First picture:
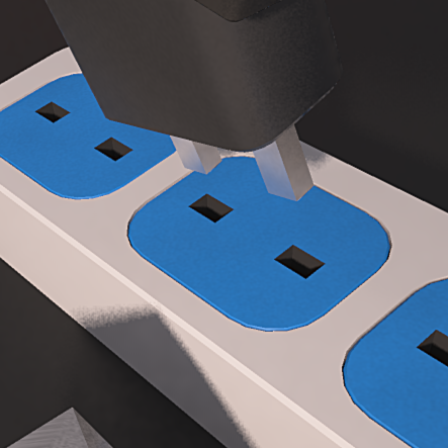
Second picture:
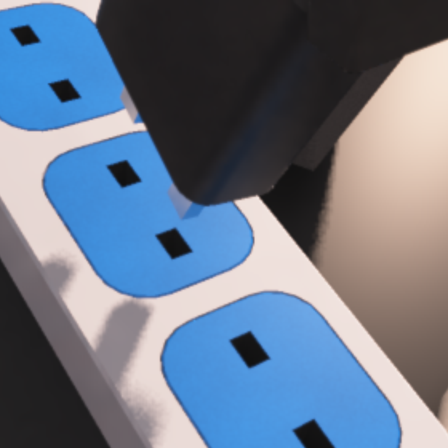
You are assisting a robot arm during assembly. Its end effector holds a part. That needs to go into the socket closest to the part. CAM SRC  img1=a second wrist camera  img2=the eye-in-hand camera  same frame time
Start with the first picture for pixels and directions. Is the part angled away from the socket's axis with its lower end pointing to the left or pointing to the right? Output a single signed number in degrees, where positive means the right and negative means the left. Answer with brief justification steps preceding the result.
Lower end at [245, 178]
30 mm back along its center line: [179, 14]
If it were straight, that would be at [244, 6]
The difference has a component of 65.9 px to the left
At about 7.1 px/mm, that's 65.9 / 7.1 = 9.3 mm
Its rear end leans asin(9.3 / 30) = 18° that way, so its lower end points to the right
Answer: 18
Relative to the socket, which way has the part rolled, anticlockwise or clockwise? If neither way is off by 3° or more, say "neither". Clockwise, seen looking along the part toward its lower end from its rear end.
neither
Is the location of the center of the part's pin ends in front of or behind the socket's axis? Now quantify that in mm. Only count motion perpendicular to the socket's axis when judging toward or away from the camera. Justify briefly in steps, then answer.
The first picture: lower end at [245, 178], socket at [253, 233]
The second picture: lower end at [157, 158], socket at [148, 207]
Let g be the gap along the axis, d the offset away from the first picture's camera, and s the offset to the right in the first picture
s ≈ -1.4 mm
In the first picture it looks 9.4 mm out along the axis: 0.73 g + 0.68 d = 9.4
In the second picture it looks 9.6 mm out along the axis: 0.7 g - 0.69 d + 0.21 s = 9.6
Solving: g = 13.5 mm, d = -0.7 mm
Answer: 0.7 mm in front
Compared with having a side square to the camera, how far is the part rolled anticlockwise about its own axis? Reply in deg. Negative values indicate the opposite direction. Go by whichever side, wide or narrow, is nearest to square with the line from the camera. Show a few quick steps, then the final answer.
Across its lower end, its midline runs from [237, 185] to [253, 170]
Square to the camera, that would run from [234, 183] to [256, 173]
So it's rolled about 32° anticlockwise
Answer: 32
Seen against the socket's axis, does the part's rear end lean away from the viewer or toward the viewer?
Away
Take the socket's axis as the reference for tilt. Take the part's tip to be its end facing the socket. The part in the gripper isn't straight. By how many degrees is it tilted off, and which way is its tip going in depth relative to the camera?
4°, tip toward the camera
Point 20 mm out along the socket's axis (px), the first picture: [253, 142]
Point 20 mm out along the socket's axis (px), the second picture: [150, 131]
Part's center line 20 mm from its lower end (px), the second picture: [193, 88]
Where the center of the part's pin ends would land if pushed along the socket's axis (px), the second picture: [155, 207]
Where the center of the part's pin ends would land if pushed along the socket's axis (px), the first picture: [245, 236]
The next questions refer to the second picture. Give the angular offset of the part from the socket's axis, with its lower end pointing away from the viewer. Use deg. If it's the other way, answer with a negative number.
9
